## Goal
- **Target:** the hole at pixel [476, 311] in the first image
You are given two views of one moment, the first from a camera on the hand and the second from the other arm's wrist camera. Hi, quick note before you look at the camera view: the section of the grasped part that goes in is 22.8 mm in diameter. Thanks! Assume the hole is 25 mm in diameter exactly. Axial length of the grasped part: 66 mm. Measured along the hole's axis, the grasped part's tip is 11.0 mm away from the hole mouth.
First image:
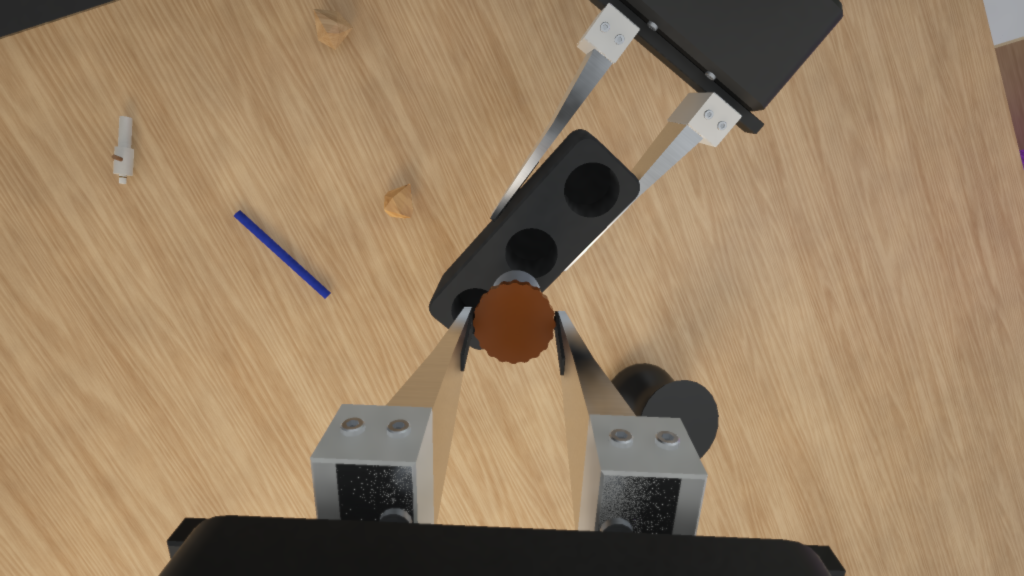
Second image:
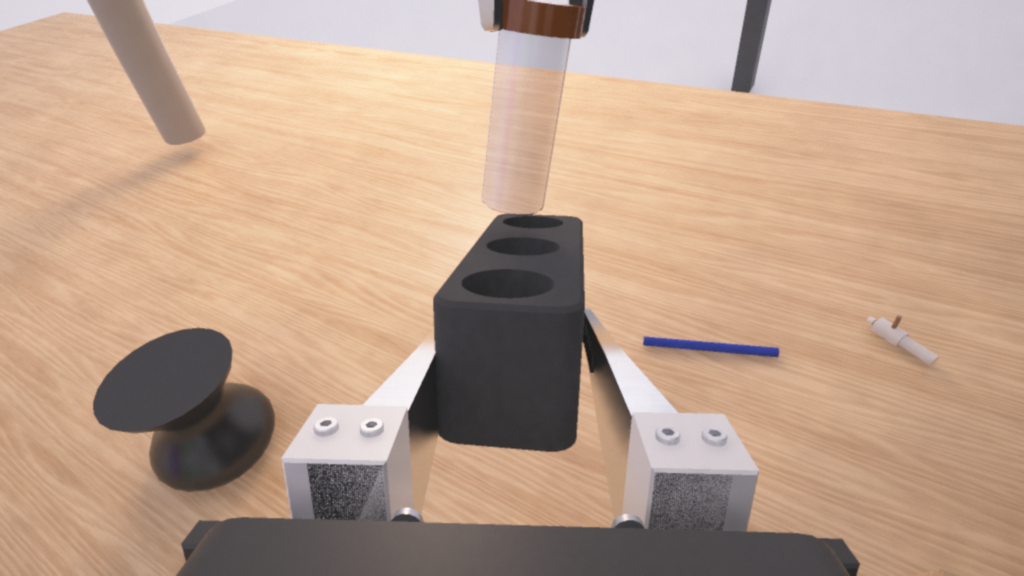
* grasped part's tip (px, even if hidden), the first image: (516, 294)
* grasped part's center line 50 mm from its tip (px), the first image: (514, 315)
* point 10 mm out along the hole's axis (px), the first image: (474, 319)
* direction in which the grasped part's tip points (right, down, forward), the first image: [0.02, -0.14, 0.99]
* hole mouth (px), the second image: (532, 221)
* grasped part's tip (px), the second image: (512, 204)
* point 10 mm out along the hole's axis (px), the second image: (533, 197)
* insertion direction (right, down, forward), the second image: [-0.01, 0.95, 0.32]
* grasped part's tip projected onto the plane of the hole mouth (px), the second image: (511, 234)
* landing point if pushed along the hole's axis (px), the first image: (516, 286)
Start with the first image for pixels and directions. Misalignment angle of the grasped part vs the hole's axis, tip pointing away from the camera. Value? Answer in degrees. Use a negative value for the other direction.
+12
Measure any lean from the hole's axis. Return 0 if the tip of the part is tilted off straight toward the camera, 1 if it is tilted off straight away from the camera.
1
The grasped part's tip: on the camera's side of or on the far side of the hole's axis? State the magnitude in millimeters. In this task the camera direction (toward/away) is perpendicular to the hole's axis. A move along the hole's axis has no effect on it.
camera's side, 16.8 mm
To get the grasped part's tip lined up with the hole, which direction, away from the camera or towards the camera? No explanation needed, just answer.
away
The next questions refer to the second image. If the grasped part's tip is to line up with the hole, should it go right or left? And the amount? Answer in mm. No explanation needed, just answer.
right, 8.0 mm
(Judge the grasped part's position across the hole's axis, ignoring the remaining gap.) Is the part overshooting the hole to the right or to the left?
left
